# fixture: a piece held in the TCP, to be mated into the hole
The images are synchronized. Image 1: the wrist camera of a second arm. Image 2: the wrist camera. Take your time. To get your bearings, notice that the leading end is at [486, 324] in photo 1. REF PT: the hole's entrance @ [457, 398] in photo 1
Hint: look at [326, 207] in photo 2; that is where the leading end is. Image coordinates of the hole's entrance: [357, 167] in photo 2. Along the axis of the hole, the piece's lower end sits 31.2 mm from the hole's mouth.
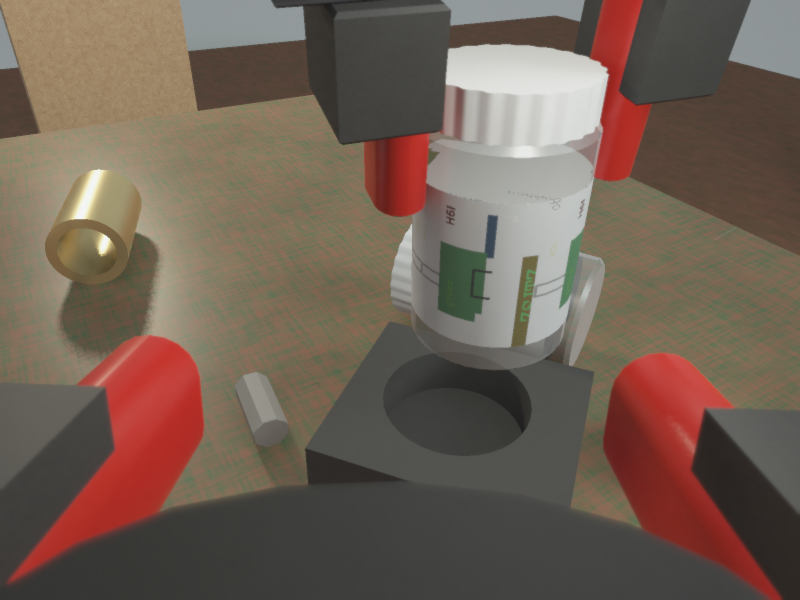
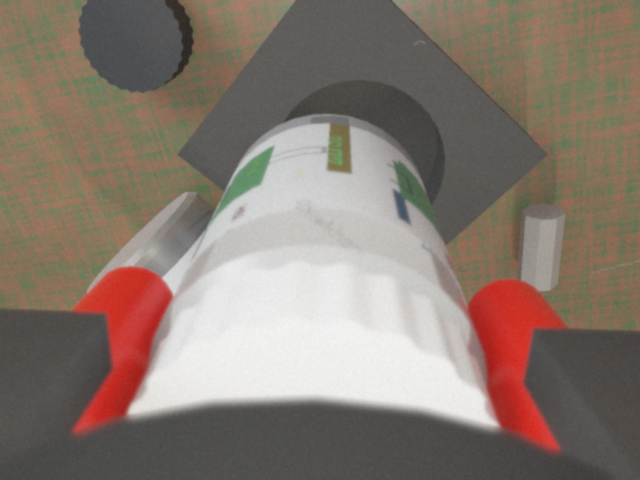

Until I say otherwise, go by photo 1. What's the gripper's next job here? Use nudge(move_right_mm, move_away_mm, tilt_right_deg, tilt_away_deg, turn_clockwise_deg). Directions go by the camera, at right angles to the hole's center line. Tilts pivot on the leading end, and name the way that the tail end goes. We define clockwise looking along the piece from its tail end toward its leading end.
nudge(-6.8, -3.7, 2, 1, 0)
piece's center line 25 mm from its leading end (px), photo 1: [492, 259]
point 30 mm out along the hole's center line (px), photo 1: [464, 331]
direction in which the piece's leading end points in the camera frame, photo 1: [0.00, 0.81, 0.58]
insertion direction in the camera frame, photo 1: [-0.03, 0.82, 0.58]
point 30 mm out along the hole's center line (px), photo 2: [357, 207]
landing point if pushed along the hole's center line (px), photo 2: [332, 166]
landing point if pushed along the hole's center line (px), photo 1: [476, 394]
